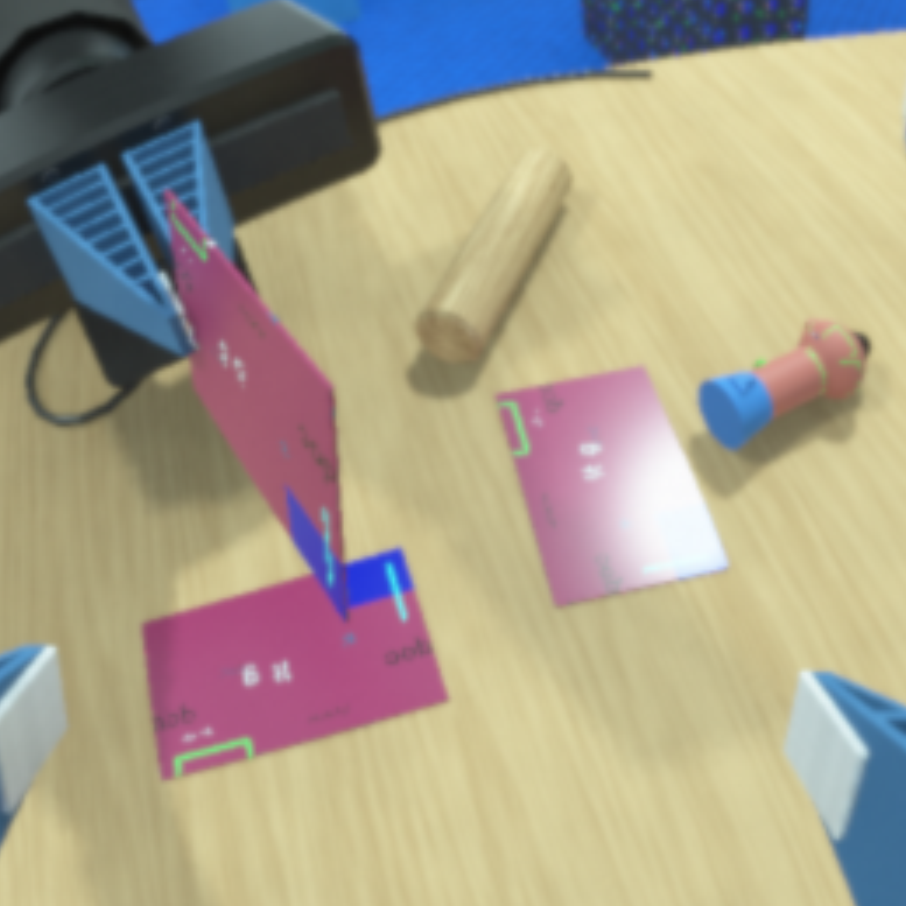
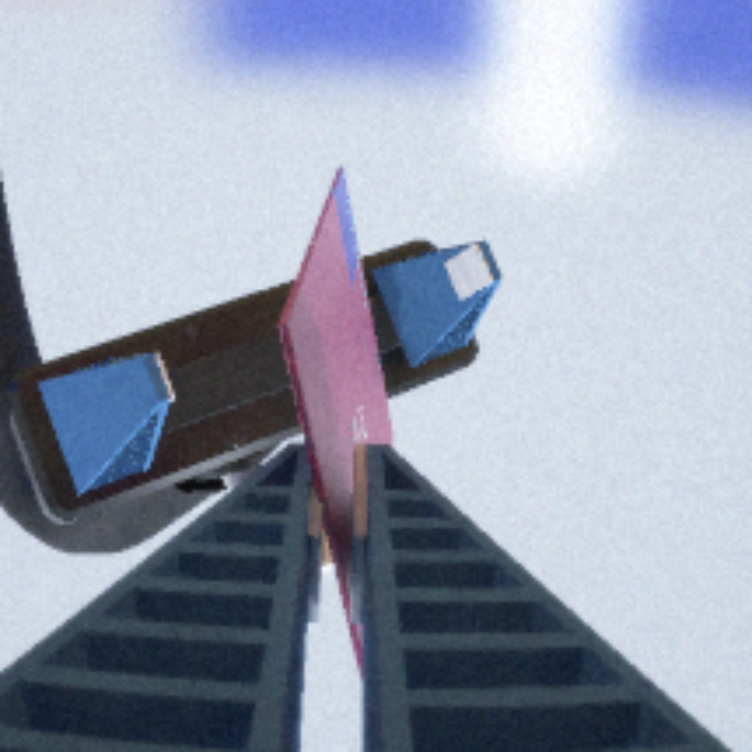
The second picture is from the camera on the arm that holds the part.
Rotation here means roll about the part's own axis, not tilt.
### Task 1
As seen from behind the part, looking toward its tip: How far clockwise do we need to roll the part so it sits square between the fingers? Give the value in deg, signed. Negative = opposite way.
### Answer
12
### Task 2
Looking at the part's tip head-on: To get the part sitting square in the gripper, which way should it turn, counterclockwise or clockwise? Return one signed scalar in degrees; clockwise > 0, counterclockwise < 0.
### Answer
-12
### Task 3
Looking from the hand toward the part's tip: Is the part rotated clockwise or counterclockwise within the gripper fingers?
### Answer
Counterclockwise
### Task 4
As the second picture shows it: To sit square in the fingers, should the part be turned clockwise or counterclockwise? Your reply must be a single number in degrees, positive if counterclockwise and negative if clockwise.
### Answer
-12
